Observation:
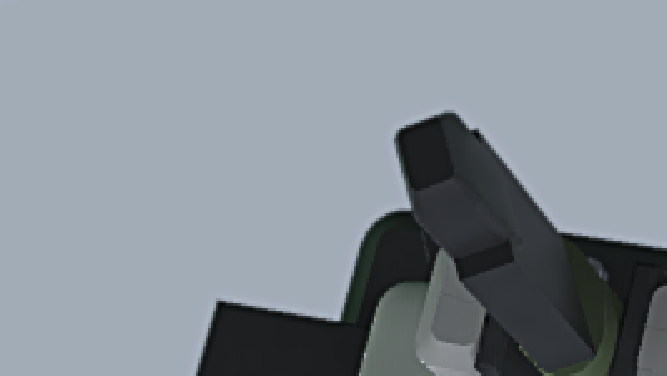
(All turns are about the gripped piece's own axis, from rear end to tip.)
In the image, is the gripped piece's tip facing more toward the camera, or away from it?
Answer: toward
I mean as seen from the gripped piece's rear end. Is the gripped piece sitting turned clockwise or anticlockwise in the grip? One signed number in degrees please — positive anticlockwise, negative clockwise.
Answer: -29
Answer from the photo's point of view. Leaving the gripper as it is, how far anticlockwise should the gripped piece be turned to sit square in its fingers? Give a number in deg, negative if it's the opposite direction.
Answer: -29
